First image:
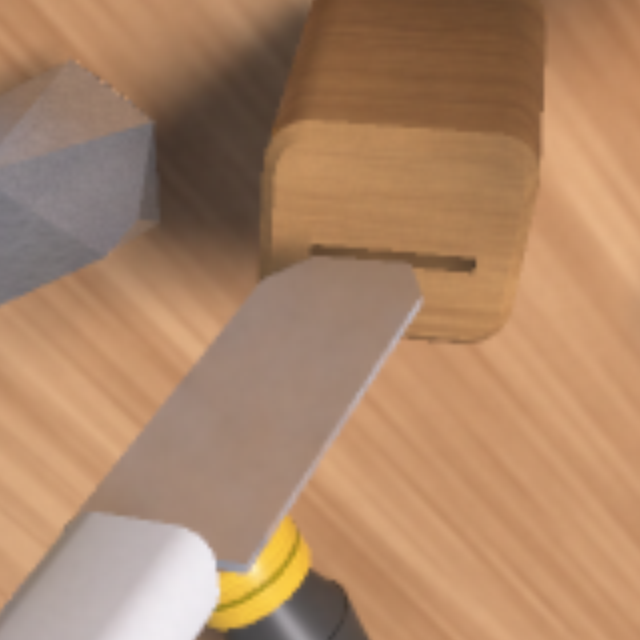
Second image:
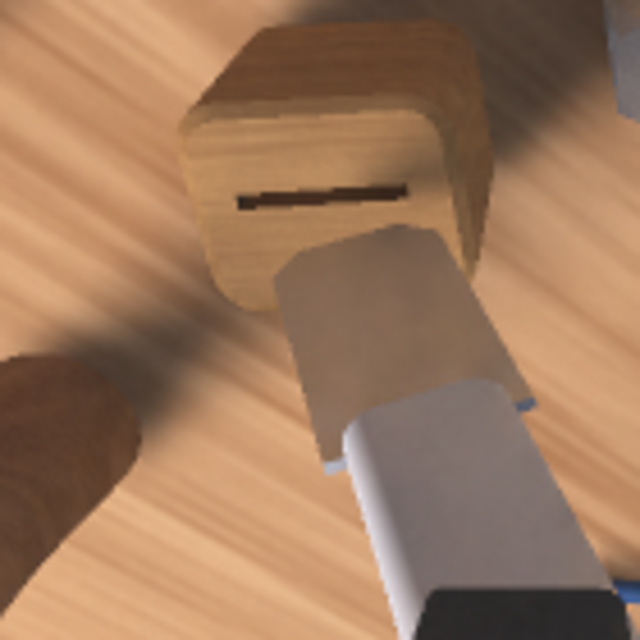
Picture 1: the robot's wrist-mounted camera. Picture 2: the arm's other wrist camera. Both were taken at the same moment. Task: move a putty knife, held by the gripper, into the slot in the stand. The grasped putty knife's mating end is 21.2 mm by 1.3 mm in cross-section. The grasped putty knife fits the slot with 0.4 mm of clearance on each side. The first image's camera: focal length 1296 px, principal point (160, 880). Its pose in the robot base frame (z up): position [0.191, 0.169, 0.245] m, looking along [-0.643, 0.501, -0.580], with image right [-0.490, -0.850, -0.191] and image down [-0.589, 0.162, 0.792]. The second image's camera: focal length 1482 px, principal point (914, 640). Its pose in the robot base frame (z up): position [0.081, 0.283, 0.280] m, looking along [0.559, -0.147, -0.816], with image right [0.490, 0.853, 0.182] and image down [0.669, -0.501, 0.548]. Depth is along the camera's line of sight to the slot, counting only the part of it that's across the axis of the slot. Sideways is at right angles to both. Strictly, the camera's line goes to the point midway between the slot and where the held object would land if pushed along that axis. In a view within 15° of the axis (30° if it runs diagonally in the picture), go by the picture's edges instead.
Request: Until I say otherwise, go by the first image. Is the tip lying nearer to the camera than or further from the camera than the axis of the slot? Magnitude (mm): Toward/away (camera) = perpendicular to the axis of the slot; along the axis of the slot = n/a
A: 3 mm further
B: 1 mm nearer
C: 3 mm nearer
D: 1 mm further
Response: C
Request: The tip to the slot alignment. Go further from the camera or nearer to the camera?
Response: further
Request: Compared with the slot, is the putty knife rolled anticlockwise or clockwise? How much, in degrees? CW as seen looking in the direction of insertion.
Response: anticlockwise, 8 degrees
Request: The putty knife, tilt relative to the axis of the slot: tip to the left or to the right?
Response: right
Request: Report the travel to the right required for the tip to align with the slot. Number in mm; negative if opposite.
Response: 4
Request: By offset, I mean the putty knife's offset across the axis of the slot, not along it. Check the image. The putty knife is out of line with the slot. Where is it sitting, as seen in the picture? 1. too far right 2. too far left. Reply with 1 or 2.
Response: 2
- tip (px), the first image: (361, 261)
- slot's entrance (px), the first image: (392, 258)
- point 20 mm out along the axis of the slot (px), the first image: (378, 340)
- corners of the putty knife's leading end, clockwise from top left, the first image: (314, 255), (410, 263), (410, 268), (314, 260)
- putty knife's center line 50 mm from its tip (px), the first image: (203, 480)
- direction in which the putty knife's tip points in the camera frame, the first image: [0.42, -0.73, 0.54]
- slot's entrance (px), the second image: (323, 196)
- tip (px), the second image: (349, 239)
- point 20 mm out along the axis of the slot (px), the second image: (299, 246)
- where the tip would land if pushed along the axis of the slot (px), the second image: (357, 220)
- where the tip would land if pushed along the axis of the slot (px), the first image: (367, 231)
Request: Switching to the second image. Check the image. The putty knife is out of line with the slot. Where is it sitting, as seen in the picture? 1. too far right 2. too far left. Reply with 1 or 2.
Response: 1
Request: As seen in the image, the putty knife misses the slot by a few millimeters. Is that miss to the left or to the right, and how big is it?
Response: To the right, 5 mm
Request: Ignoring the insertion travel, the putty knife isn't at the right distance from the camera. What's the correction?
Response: Bring it closer to the camera.
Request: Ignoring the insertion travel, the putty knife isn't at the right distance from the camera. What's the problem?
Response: It's too far from the camera.
